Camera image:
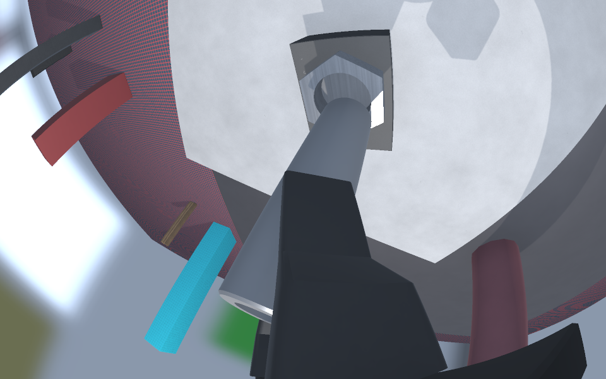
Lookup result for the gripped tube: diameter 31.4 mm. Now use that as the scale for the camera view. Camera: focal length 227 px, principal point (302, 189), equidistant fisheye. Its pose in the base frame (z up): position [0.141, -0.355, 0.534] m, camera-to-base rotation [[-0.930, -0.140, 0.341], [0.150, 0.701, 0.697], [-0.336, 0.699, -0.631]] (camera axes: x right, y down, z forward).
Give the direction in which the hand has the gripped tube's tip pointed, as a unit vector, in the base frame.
[0.00, 0.00, -1.00]
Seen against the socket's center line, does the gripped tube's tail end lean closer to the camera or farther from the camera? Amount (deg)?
0 deg
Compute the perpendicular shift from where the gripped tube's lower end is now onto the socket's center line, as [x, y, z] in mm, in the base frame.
[2.5, -12.8, 0.0]
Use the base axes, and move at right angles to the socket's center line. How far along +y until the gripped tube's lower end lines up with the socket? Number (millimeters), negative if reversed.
-13
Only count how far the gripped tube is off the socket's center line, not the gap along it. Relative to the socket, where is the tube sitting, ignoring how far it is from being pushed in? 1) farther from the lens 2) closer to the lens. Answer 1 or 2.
1
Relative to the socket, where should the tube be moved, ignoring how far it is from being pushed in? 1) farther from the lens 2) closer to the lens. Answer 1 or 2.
2
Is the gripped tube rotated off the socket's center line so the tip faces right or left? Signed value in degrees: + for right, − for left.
0
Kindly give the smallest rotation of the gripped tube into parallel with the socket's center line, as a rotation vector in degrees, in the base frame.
[0, 0, 0]
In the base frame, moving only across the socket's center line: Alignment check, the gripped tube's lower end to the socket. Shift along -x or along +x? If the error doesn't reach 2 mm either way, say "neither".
+x
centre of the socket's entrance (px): (341, 100)
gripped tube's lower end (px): (346, 120)
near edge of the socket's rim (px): (352, 75)
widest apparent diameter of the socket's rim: 59 px
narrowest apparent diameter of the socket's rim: 51 px
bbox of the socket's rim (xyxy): [313, 73, 371, 125]
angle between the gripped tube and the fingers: 21 deg
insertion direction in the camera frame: [0.34, -0.70, 0.63]
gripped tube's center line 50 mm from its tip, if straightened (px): (325, 172)
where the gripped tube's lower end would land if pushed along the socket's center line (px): (347, 119)
